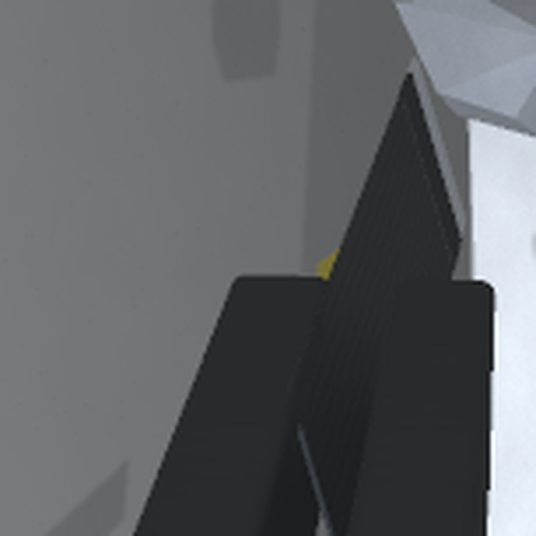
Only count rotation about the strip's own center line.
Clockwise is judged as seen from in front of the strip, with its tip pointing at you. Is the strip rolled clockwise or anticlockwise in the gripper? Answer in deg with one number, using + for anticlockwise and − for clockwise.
-18.6
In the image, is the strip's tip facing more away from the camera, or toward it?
Away
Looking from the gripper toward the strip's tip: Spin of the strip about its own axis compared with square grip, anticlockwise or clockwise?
Anticlockwise
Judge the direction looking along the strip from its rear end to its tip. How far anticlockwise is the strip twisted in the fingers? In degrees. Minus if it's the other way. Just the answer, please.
18.6
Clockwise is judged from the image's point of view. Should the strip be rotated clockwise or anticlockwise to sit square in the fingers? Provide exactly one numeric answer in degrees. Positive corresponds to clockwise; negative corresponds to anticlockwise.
18.6
